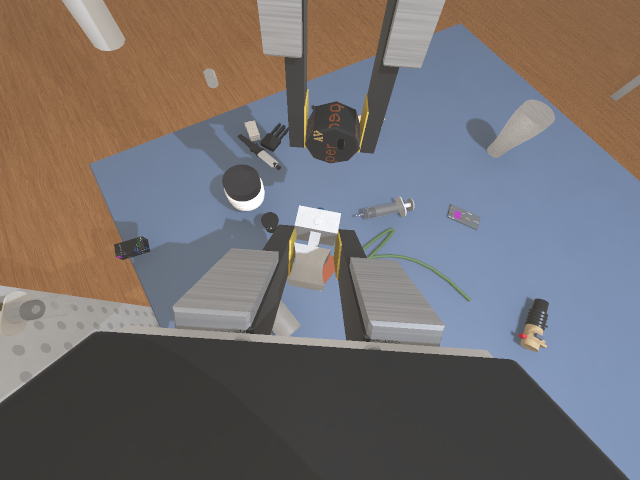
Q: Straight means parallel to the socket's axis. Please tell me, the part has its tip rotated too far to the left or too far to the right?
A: Too far to the right.
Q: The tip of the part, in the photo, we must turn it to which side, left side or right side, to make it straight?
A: left
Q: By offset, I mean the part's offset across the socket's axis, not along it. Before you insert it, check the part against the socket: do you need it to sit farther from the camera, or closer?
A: Closer
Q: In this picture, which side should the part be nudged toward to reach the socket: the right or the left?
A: It should be nudged toward the right.
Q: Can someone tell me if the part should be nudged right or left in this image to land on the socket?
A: It should be nudged right.
